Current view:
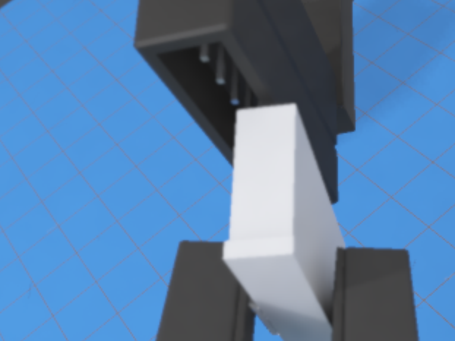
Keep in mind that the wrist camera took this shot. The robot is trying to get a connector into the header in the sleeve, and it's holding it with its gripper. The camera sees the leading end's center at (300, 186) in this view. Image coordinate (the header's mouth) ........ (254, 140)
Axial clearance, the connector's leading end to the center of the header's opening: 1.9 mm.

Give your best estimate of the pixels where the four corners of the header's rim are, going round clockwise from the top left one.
(155, 54), (221, 40), (324, 200), (276, 207)
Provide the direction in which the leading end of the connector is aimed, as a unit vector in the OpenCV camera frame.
[-0.01, -0.90, 0.43]
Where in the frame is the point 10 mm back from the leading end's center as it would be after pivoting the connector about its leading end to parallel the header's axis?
(299, 254)
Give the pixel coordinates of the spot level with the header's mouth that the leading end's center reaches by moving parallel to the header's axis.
(300, 173)
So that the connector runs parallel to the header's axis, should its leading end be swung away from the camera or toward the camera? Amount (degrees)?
2° toward
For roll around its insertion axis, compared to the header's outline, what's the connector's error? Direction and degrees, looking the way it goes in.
Clockwise 6°
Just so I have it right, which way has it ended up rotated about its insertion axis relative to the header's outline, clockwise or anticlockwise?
Clockwise
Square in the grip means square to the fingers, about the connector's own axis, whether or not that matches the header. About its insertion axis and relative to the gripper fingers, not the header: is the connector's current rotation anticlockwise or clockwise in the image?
anticlockwise
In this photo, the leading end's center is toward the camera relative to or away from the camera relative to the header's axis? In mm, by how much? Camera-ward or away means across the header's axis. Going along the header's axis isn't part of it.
8.3 mm away
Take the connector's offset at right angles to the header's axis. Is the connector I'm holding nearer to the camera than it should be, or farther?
It's farther than it should be.
